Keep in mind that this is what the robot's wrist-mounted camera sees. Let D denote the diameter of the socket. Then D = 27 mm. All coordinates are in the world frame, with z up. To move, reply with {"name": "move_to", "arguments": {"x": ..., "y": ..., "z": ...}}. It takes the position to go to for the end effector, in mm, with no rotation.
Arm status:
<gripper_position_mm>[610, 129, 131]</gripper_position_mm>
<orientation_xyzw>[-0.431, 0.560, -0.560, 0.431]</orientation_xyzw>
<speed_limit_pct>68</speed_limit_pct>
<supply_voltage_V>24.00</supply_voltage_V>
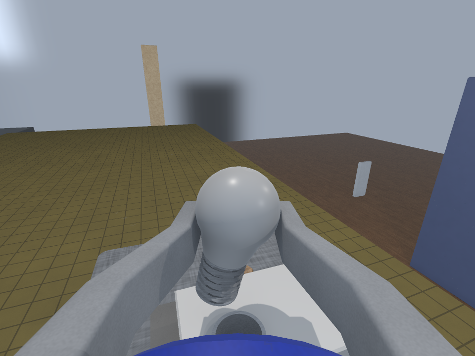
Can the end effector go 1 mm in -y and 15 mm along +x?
{"name": "move_to", "arguments": {"x": 625, "y": 128, "z": 131}}
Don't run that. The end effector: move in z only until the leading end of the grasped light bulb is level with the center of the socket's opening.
{"name": "move_to", "arguments": {"x": 610, "y": 129, "z": 110}}
